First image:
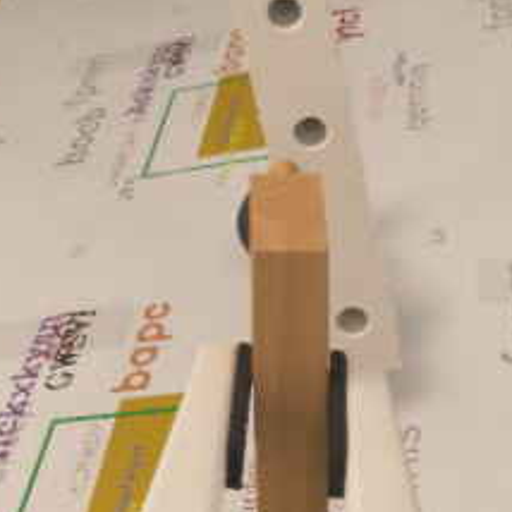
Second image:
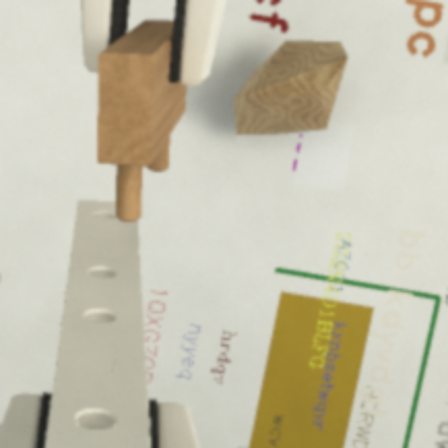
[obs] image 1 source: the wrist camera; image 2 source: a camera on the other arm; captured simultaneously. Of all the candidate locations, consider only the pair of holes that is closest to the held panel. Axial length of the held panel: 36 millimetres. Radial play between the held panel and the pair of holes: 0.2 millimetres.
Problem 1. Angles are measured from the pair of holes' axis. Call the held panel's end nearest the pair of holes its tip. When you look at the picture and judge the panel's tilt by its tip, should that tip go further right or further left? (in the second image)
The tip should go further left.
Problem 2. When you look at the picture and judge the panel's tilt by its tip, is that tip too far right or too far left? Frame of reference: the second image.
The tip is too far right.
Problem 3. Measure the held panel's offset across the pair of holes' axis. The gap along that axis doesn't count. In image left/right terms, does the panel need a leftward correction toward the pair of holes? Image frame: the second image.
Yes
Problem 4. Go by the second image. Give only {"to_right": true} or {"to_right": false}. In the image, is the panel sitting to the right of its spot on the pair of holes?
{"to_right": true}
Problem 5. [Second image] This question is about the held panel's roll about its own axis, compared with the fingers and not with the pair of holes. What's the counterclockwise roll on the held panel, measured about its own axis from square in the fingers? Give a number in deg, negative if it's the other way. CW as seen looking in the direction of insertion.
3
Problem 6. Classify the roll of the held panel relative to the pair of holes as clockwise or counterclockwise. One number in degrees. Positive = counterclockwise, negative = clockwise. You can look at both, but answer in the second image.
-11
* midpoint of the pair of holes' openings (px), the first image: [332, 230]
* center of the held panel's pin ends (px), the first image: [285, 274]
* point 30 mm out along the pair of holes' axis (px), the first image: [338, 329]
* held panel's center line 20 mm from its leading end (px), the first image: [288, 344]
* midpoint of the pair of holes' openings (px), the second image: [103, 241]
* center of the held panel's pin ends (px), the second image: [144, 192]
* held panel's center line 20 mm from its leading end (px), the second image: [146, 105]
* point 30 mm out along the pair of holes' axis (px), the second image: [109, 112]
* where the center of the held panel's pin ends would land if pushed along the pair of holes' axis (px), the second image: [141, 243]
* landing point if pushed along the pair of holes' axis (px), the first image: [285, 237]
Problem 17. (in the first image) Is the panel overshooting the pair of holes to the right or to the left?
left
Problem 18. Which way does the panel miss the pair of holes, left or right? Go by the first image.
left
